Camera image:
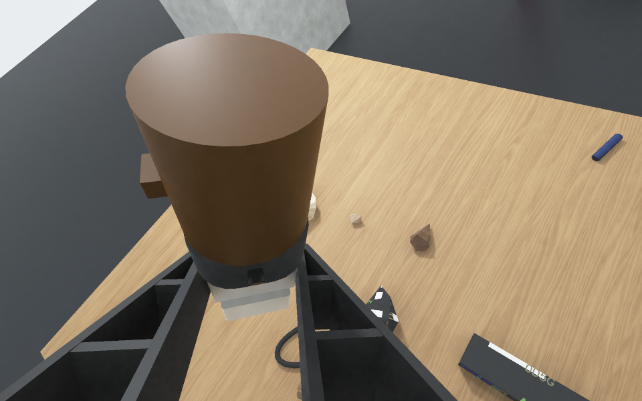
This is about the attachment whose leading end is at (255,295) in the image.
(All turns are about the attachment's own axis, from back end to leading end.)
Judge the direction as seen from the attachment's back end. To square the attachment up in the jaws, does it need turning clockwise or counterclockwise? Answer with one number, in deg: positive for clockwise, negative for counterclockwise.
10
